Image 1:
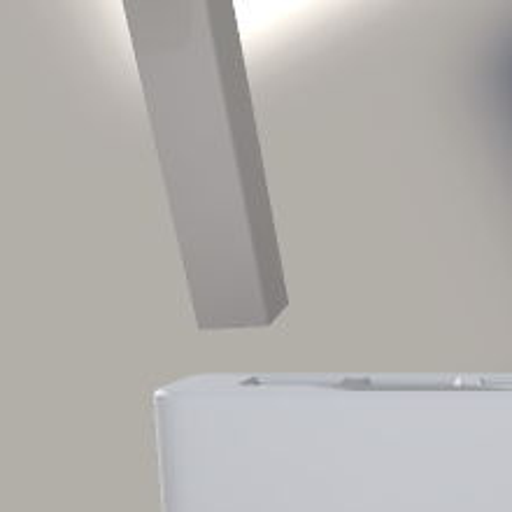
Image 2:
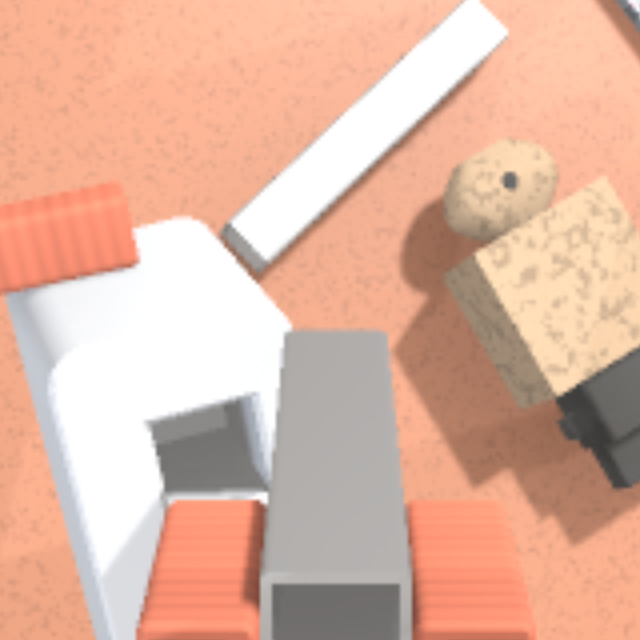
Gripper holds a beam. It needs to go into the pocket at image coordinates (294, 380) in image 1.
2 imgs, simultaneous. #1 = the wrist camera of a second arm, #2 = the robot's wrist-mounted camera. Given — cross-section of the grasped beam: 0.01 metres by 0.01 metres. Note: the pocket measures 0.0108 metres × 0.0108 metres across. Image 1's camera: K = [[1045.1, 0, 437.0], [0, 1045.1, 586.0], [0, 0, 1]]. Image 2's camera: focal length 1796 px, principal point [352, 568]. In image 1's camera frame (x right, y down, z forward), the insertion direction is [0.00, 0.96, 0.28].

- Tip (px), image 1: [244, 315]
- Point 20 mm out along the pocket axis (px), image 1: [288, 211]
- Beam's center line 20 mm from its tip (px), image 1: [211, 159]
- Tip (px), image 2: [335, 380]
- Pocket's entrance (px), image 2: [212, 460]
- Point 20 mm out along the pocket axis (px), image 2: [261, 540]
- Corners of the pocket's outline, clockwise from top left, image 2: [150, 426], [253, 398], [272, 493], [172, 521]
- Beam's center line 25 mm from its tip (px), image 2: [336, 465]
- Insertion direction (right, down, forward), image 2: [-0.29, -0.42, 0.86]
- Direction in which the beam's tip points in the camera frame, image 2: [-0.01, -0.38, 0.92]
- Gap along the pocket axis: 7 mm
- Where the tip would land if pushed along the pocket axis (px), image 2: [315, 356]
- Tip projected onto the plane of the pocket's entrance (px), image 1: [247, 371]

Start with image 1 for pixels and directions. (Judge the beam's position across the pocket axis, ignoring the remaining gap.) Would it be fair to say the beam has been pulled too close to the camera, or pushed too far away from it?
pushed

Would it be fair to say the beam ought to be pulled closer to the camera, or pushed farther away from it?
pulled

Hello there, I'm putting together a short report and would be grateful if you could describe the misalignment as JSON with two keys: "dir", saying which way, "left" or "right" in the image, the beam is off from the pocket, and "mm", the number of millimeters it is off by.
{"dir": "left", "mm": 6}

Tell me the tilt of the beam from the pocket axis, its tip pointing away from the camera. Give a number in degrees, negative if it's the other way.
15

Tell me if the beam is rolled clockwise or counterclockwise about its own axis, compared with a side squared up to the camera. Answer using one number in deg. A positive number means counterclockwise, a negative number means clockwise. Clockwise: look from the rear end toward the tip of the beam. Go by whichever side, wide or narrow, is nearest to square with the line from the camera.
-22

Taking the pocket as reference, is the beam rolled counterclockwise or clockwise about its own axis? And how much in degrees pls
10 degrees clockwise

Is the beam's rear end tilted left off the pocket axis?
Yes

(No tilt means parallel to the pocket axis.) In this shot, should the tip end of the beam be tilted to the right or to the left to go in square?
It should be tilted to the left.

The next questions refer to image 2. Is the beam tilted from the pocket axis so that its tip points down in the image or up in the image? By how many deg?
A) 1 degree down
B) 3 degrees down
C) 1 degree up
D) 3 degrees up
B

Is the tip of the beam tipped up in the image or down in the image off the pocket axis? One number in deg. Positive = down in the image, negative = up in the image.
3
